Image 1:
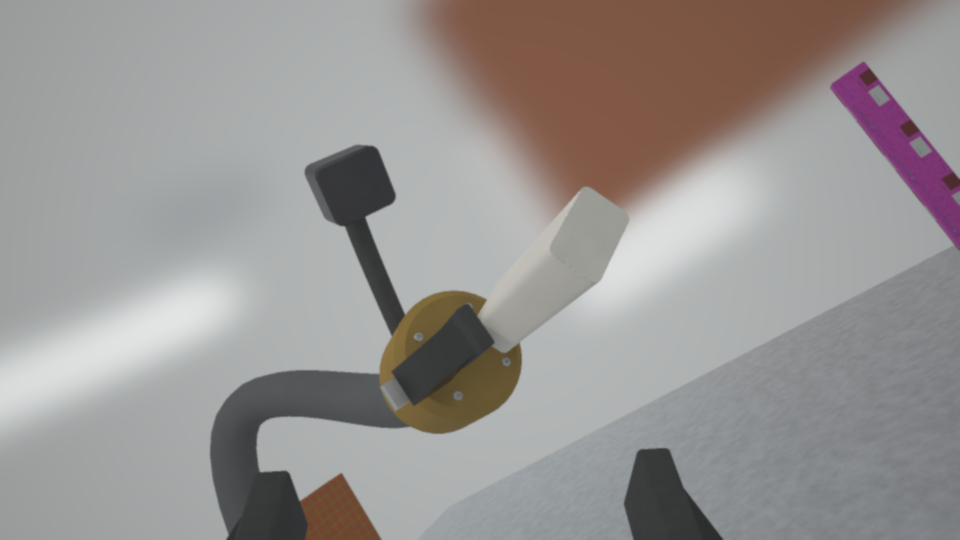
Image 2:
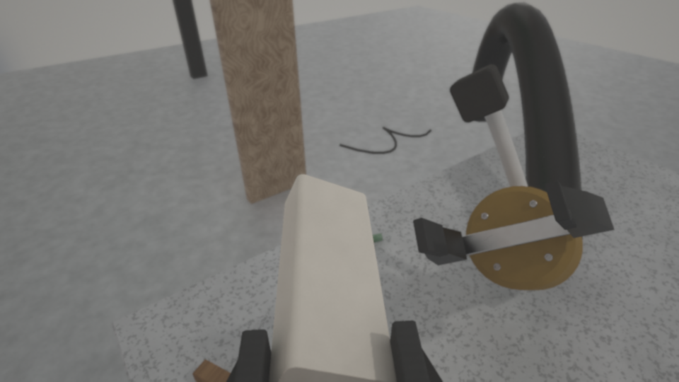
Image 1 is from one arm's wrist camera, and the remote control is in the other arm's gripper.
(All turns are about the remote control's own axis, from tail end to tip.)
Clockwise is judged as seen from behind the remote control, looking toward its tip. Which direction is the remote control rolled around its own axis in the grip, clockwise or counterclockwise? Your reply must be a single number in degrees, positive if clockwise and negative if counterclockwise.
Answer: +24.2

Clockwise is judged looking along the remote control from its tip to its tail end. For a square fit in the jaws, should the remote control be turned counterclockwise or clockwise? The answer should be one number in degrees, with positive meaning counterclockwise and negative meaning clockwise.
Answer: -24.2

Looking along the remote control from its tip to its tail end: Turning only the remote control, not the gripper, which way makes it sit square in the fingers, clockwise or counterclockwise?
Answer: clockwise

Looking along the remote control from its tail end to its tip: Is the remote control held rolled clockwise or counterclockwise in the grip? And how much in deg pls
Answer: 24.2° clockwise
